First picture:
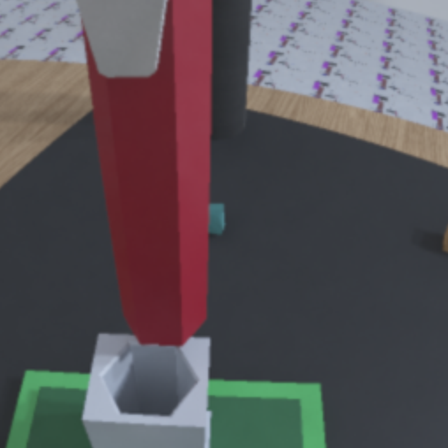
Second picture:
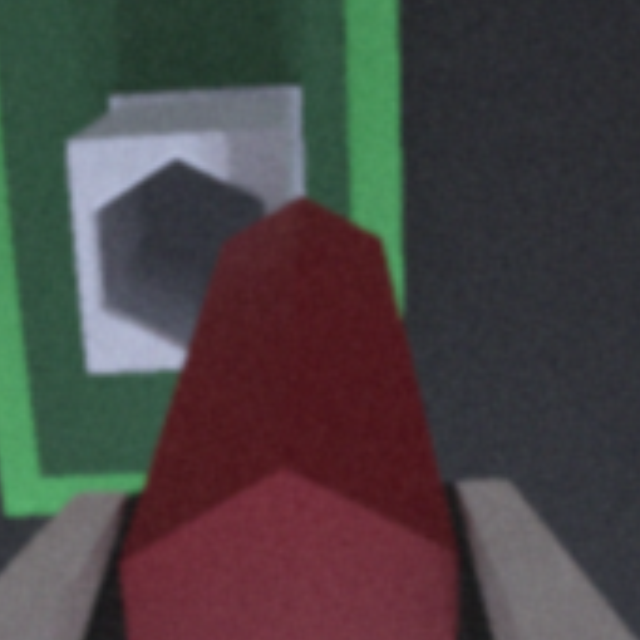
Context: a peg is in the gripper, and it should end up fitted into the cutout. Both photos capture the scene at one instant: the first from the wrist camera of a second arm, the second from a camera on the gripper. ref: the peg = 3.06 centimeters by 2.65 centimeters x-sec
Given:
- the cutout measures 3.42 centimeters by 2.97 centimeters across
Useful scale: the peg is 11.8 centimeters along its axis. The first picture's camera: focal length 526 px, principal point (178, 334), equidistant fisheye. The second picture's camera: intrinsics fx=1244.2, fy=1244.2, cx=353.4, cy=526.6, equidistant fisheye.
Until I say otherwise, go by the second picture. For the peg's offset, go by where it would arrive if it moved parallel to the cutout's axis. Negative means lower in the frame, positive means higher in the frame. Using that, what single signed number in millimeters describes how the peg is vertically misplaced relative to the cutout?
-3.7 mm

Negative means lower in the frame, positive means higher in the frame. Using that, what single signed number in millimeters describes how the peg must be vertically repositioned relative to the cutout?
+3.7 mm

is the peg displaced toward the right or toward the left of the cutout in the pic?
toward the right

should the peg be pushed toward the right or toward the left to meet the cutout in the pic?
toward the left

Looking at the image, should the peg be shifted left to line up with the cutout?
Yes
